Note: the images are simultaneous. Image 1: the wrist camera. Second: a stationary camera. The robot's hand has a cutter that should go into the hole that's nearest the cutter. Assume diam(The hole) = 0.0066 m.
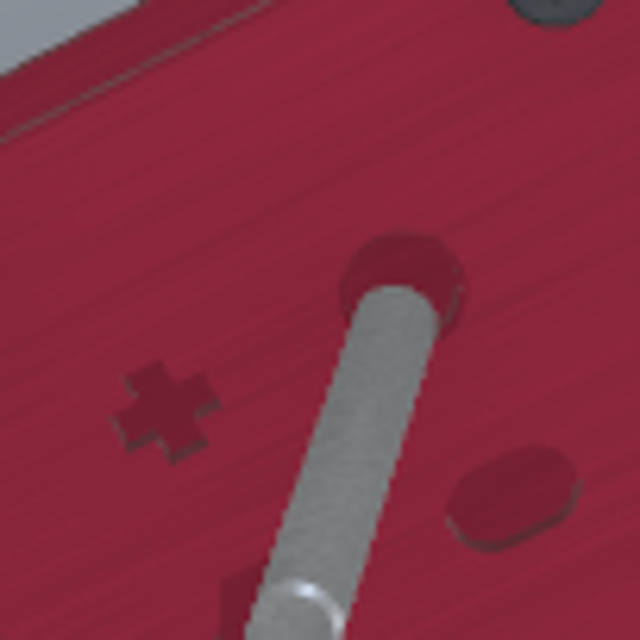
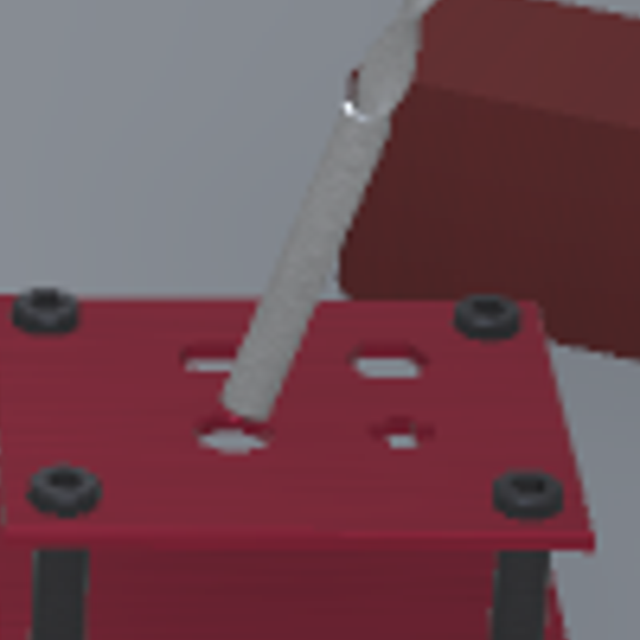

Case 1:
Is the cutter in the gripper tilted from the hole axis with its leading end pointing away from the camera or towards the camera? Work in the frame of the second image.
Towards
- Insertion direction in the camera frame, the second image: [-0.07, 0.88, 0.47]
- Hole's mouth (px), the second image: (232, 431)
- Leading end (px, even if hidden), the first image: (397, 317)
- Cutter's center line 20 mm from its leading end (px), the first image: (334, 509)
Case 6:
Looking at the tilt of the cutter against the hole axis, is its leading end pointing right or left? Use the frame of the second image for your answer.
Left
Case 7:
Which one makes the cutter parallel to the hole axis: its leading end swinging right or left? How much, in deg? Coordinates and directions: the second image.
19 degrees right
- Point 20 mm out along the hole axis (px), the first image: (437, 398)
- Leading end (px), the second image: (242, 410)
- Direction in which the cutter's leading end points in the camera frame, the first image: [0.22, -0.55, 0.81]
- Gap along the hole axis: 0.2 cm
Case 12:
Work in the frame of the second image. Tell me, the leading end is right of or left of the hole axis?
Right
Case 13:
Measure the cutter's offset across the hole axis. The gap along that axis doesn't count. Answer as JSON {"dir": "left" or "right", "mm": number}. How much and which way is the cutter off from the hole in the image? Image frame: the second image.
{"dir": "right", "mm": 1}
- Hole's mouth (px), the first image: (403, 292)
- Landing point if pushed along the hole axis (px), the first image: (395, 308)
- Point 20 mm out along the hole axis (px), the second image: (243, 233)
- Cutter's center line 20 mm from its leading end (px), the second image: (325, 215)
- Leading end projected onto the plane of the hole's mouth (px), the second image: (241, 428)
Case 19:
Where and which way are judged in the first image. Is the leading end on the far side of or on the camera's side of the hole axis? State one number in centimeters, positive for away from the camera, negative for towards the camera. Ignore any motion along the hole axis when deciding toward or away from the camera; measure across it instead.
0.1
